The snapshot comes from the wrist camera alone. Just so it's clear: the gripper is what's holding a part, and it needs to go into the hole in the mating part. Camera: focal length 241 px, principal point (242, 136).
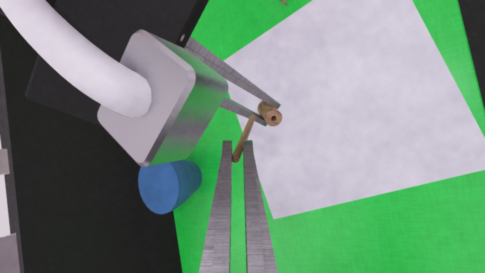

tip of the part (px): (252, 117)
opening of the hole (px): (273, 118)
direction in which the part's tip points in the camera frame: [0.19, -0.42, 0.89]
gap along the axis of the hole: 29.9 mm
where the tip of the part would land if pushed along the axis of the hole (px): (246, 104)
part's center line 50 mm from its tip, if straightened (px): (269, 151)
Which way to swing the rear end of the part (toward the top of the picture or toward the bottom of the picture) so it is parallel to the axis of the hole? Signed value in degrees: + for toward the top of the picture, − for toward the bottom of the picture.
+1.3
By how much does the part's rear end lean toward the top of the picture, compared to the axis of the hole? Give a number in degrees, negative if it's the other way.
-1.3
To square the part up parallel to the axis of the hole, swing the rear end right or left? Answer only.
right
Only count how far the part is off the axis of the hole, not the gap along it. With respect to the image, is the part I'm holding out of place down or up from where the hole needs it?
up
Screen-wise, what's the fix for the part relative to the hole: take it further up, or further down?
Take it further down on the screen.
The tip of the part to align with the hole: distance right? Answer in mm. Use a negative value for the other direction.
+22.8
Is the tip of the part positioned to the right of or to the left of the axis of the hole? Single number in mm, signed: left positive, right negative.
+22.8
